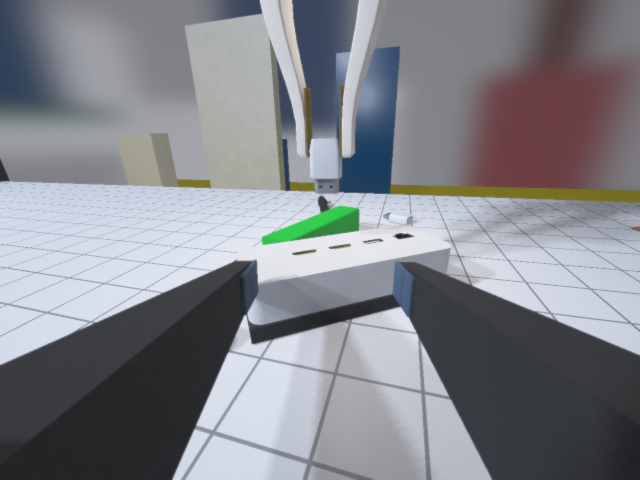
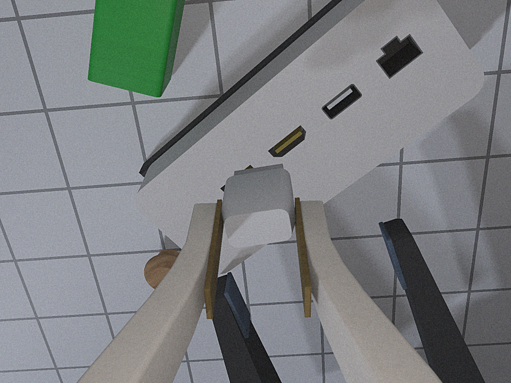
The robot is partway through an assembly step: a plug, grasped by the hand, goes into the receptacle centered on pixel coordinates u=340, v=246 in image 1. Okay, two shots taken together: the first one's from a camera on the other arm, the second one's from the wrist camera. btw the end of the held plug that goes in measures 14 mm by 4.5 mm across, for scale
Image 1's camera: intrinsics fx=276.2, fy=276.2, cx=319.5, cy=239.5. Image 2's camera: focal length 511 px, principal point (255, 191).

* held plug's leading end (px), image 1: (326, 193)
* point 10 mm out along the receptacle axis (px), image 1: (340, 231)
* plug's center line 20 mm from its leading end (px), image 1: (326, 158)
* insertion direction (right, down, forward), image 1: [0.02, 0.93, 0.36]
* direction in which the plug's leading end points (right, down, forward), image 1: [0.02, 0.94, 0.34]
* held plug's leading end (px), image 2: (259, 173)
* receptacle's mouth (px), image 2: (288, 143)
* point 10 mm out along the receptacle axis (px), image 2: (289, 155)
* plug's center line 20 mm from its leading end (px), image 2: (258, 207)
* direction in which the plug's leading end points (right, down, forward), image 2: [0.02, -0.45, 0.89]
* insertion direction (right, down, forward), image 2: [0.01, -0.48, 0.88]
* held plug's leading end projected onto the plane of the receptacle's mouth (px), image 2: (260, 133)
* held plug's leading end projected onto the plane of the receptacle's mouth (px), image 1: (327, 242)
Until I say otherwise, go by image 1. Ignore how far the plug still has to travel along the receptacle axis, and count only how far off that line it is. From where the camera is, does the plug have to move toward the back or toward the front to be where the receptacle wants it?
front
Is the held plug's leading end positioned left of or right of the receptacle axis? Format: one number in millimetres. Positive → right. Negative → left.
-8
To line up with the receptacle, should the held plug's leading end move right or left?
right
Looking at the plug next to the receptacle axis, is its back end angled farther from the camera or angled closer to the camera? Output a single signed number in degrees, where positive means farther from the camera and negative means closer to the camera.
+1
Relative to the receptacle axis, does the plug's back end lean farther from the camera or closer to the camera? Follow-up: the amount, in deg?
1 degree farther
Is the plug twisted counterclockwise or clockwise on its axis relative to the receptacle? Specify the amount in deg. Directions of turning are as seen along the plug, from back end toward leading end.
31 degrees clockwise
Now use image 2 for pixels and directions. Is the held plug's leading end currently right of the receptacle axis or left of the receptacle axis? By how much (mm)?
9 mm left
